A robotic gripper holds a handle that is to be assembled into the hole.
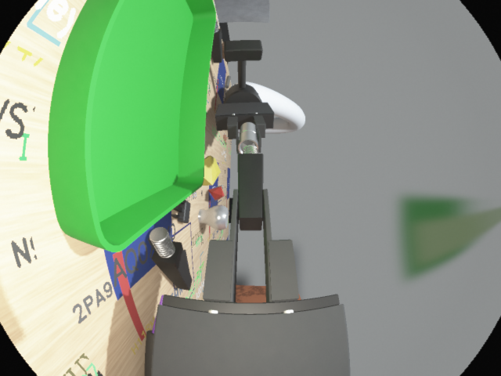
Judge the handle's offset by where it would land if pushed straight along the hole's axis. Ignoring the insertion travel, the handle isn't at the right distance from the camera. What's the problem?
It's too close to the camera.
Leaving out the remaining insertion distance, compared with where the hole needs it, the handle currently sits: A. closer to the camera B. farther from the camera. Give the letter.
A
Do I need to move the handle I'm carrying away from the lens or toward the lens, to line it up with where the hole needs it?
I need to move it away from the lens.
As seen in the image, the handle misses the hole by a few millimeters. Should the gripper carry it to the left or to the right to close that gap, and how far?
To the left, 2.4 mm
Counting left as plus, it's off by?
-2.4 mm
